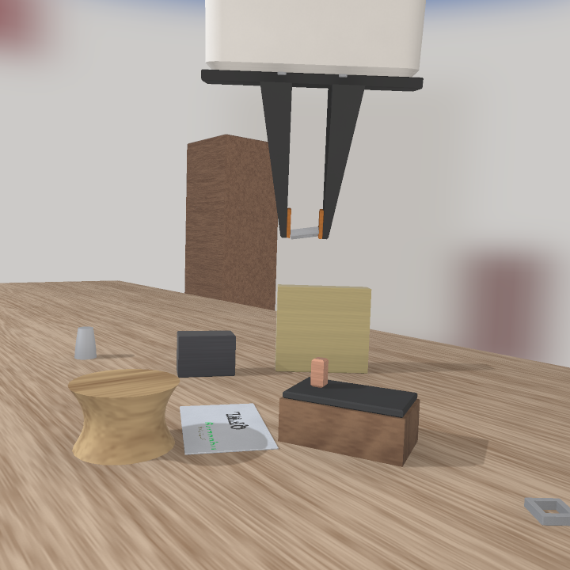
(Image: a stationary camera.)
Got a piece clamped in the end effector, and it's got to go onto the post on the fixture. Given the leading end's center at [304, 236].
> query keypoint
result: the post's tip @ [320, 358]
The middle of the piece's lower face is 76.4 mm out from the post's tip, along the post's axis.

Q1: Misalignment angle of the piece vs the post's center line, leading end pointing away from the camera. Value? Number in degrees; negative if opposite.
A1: -5
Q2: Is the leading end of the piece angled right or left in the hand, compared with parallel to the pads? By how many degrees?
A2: Unclear from this view: somewhere between 20 degrees left and 14 degrees right. I'd look again from closer, or from another side.
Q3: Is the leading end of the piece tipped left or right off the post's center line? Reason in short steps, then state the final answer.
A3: Leading end at [304, 236]
10 mm back along its center line: [302, 220]
If it were straight, that would be at [305, 220]
The difference has a component of 2.5 px left
At about 1.6 px/mm, that's 2.5 / 1.6 = 1.6 mm
Its top leans asin(1.6 / 10) = 9° that way, so its leading end points right
So: Right
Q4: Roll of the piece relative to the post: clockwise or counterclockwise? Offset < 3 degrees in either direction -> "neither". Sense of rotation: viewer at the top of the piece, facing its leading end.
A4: Counterclockwise
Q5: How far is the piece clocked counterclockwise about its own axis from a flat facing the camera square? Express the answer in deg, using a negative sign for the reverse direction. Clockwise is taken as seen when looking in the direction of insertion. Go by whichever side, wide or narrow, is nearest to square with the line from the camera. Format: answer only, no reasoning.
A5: 3
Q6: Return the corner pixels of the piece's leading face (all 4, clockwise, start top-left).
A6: [291, 236], [319, 233], [317, 236], [290, 239]
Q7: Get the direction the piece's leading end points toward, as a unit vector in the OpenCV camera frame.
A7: [0.12, 0.99, -0.02]
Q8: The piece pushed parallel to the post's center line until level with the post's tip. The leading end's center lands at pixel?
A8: [300, 356]
